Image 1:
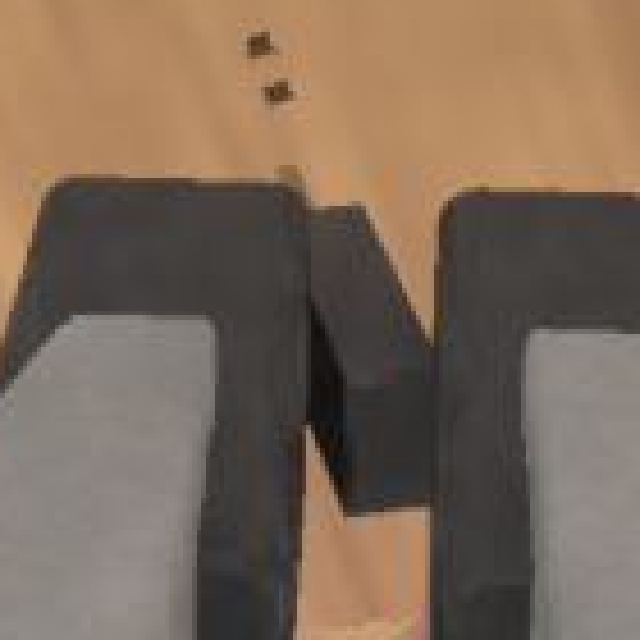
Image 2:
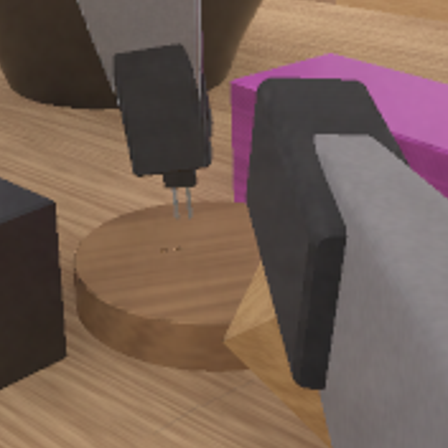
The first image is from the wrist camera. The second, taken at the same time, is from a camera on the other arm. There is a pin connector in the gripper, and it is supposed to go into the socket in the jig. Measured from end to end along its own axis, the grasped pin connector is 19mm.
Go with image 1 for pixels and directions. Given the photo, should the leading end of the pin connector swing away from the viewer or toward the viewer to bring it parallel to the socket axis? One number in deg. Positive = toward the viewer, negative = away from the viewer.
+5
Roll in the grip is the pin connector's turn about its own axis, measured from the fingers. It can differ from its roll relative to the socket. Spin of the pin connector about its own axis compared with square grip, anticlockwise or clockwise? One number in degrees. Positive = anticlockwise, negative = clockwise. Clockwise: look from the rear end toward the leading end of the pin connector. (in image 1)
+1
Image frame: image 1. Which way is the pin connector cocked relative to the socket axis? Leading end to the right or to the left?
Left
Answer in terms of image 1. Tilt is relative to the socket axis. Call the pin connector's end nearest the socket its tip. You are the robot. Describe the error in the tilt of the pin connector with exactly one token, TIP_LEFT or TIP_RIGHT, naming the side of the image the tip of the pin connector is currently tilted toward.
TIP_LEFT
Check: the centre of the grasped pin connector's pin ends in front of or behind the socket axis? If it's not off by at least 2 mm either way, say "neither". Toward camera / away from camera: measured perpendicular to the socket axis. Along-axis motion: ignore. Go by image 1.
Behind
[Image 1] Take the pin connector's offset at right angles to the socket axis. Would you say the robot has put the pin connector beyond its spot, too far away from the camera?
Yes
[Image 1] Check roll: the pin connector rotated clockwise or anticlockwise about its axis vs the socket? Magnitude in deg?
Clockwise, 20 degrees
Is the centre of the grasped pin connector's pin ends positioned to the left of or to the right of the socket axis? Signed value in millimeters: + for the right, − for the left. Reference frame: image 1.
+1.3
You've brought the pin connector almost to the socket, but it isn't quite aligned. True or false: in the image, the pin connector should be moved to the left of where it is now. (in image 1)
True
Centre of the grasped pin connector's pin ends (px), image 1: (286, 199)
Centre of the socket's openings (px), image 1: (269, 71)
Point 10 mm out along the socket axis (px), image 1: (255, 194)
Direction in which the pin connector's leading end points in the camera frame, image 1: [-0.18, -0.44, 0.88]
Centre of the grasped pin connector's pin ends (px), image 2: (184, 218)
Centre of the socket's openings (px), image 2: (171, 249)
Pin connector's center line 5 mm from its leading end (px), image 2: (181, 192)
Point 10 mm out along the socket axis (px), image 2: (168, 202)
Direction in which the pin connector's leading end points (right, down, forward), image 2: [0.10, 1.00, 0.00]
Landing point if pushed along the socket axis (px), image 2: (185, 247)
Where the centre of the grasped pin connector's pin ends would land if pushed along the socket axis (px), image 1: (293, 124)
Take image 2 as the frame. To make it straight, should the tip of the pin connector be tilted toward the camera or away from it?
The tip should be tilted 15° away from the camera.
